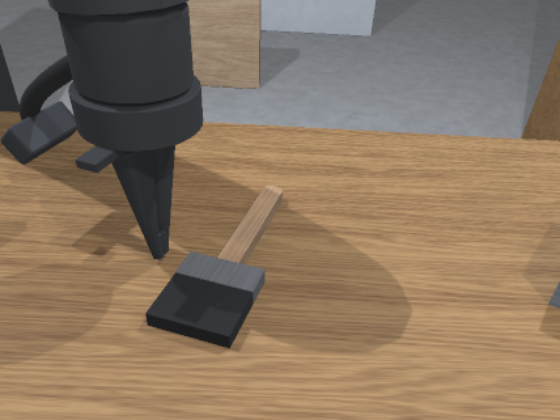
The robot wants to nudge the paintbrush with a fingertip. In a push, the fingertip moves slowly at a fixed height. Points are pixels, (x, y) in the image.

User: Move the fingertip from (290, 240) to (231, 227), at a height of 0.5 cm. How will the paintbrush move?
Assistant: It slides, and turns counterclockwise by about 20° (seen from above).
